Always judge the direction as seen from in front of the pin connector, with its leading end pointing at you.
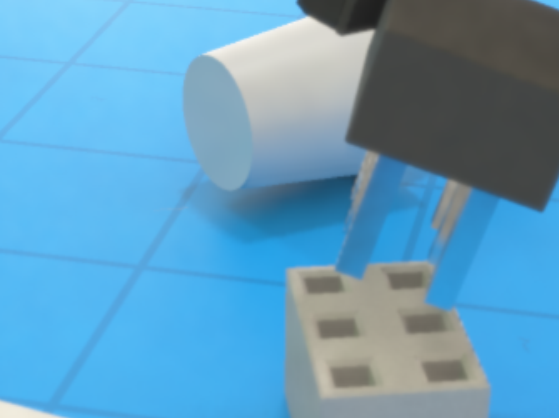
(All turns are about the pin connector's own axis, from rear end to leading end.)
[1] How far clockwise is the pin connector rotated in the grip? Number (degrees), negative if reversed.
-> 26.3
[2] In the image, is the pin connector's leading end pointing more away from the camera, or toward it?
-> away
